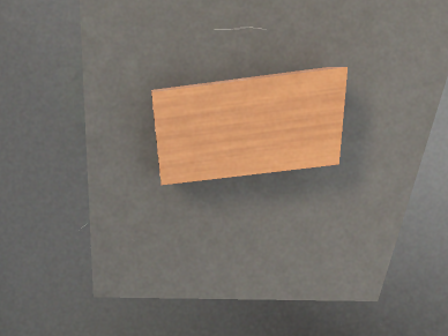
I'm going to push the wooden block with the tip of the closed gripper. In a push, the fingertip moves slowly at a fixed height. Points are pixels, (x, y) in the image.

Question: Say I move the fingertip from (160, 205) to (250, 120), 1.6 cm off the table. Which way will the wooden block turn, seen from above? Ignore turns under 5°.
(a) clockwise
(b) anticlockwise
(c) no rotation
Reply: a
